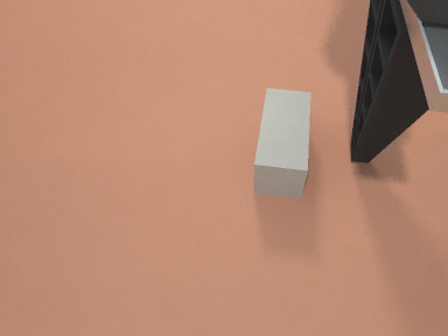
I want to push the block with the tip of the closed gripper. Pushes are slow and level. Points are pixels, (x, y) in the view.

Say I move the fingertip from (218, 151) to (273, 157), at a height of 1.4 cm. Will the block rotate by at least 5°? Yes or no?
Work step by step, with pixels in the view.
In the view, it goes mostly right.
The center of mass is at (283, 141).
The push's line passes below the center of mass.
Pushing right, below the center of mass, turns it counterclockwise.
Answer: Yes
